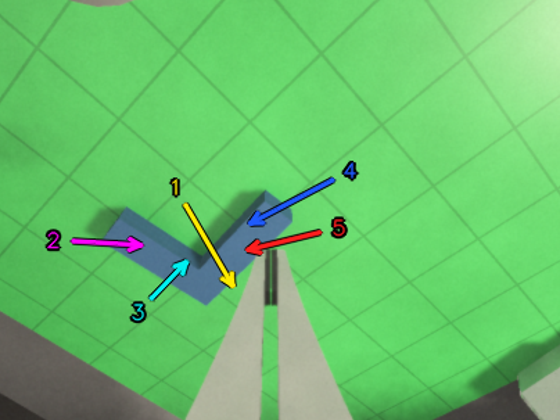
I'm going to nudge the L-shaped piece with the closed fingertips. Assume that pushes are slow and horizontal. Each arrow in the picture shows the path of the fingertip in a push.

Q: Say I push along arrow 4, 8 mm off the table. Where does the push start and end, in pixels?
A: From (332, 180) to (250, 223)

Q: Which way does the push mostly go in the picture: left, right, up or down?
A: left

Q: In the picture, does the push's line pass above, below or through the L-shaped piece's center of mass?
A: Through it

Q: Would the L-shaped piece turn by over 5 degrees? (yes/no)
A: no
